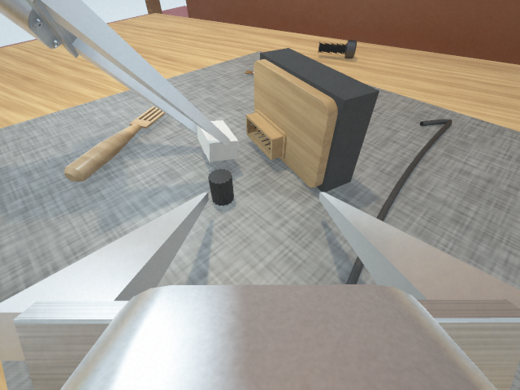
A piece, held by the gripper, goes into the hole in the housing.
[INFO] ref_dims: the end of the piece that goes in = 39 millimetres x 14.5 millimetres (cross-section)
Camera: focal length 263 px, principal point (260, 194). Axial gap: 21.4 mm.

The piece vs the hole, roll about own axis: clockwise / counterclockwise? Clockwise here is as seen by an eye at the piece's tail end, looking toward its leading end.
counterclockwise
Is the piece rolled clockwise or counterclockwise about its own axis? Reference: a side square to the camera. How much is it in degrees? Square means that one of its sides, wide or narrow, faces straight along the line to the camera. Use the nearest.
clockwise, 26°
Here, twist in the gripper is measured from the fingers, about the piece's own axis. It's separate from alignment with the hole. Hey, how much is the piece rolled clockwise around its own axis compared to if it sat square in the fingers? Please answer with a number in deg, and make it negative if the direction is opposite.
23
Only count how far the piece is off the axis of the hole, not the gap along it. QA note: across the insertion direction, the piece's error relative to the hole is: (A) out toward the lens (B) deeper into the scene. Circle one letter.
B
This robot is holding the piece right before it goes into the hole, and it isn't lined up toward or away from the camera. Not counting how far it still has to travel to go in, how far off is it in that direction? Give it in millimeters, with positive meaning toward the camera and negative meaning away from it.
-5 mm
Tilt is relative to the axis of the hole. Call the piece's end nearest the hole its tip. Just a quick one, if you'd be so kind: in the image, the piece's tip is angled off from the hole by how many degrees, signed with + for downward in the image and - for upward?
+10°
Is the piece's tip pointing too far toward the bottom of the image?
Yes
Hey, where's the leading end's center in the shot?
(230, 138)
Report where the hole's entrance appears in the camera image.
(258, 136)
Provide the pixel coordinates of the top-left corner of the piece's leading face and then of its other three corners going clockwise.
(223, 120), (238, 140), (237, 158), (223, 136)
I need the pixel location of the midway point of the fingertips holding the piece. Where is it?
(219, 142)
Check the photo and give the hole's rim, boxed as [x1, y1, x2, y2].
[246, 117, 270, 157]
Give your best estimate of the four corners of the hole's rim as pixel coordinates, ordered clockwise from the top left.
(246, 117), (270, 140), (270, 157), (247, 133)
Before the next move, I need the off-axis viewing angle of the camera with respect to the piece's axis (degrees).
74°
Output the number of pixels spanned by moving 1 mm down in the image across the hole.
1.3
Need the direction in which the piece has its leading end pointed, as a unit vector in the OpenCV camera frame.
[0.92, -0.16, 0.36]
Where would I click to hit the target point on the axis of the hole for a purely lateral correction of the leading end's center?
(233, 144)
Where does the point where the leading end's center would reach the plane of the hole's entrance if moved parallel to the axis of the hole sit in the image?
(254, 131)
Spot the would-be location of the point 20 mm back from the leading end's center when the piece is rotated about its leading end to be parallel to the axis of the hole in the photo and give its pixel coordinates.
(205, 145)
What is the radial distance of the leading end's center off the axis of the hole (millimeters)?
7 mm
